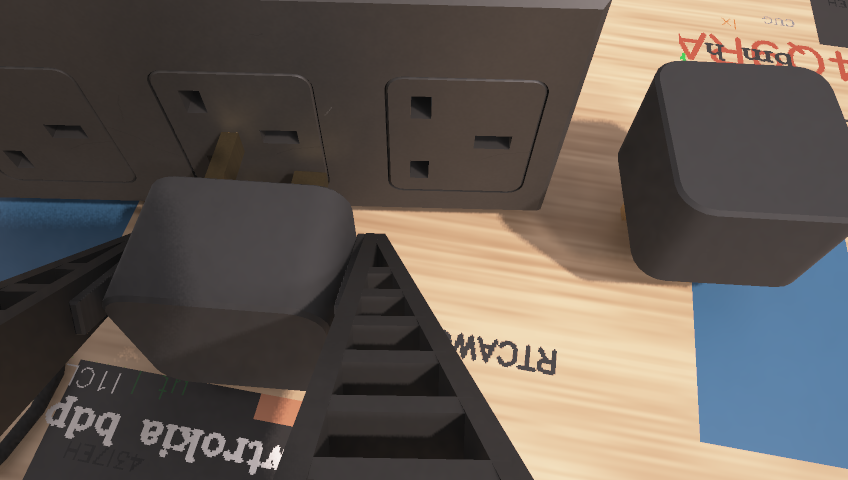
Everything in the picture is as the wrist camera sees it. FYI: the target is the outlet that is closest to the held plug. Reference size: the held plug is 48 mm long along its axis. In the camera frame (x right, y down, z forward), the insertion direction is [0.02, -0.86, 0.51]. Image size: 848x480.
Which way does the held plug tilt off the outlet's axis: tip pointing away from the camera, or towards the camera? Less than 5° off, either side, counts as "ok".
ok
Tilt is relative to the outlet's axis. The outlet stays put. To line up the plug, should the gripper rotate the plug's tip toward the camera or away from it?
Rotate the tip 2.2° toward the camera.
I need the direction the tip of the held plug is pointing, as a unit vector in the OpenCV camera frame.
[0.08, -0.83, 0.56]
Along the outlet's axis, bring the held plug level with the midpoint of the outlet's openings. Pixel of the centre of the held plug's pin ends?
(283, 168)
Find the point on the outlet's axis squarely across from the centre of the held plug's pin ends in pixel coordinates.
(246, 142)
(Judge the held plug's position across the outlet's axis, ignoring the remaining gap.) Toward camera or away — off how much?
9.4 mm away from the camera.
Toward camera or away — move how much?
9.4 mm toward the camera.
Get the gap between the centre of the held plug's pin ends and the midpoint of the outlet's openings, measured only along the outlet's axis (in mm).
1.7
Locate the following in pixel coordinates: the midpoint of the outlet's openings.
(247, 136)
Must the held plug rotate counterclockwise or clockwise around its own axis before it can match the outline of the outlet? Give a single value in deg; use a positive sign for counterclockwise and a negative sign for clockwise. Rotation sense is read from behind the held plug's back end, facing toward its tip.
-1.3
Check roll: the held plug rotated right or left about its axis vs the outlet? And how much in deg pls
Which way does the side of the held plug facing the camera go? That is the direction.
1.3° left
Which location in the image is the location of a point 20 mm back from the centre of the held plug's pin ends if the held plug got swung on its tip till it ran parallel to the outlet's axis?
(271, 242)
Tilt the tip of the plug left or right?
Left
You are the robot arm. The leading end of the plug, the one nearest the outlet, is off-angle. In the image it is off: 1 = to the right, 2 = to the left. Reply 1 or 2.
1
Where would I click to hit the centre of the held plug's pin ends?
(282, 173)
